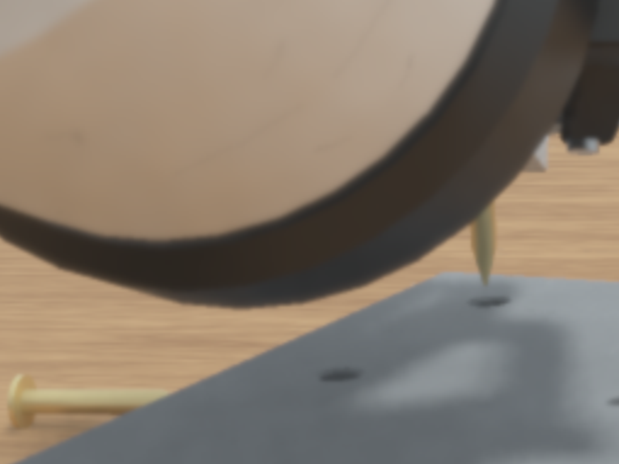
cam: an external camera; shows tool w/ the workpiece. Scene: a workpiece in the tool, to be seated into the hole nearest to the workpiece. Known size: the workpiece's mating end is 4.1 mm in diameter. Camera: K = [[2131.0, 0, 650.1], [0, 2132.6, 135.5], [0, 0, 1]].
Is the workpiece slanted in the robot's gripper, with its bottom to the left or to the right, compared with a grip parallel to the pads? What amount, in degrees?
0 degrees

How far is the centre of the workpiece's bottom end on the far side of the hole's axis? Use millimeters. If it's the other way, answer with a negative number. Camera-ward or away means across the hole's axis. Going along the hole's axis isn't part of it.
-2

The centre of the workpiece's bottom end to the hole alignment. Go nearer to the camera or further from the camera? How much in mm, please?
Further, 2 mm

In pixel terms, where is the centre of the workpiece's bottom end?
(485, 284)

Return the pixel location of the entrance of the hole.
(489, 301)

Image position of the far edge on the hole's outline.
(488, 297)

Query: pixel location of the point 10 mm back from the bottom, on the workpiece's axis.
(482, 222)

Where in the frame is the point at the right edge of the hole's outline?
(508, 300)

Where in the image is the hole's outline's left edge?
(469, 302)

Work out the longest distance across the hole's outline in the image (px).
38 px

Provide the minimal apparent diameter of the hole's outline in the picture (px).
9 px

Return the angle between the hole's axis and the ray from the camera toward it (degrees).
77 degrees

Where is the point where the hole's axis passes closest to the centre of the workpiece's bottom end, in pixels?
(487, 281)

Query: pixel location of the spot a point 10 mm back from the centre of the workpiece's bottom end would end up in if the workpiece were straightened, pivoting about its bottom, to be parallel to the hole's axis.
(482, 222)

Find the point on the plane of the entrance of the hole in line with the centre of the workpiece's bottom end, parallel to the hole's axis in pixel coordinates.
(486, 304)
